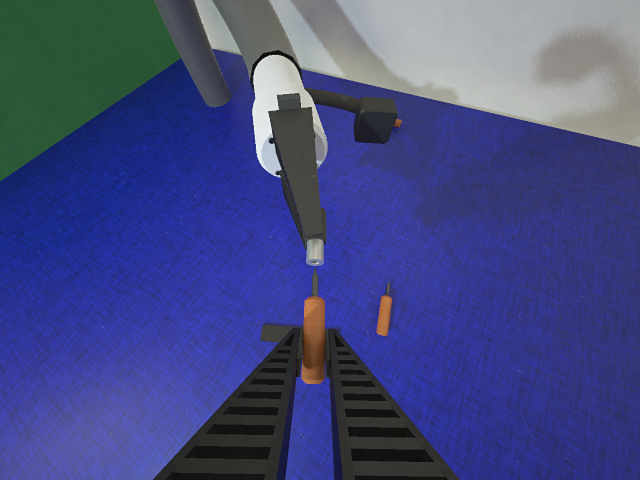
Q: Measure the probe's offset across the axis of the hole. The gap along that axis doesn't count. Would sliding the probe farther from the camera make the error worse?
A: Yes
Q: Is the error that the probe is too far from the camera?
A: Yes
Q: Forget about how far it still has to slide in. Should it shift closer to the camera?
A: Yes
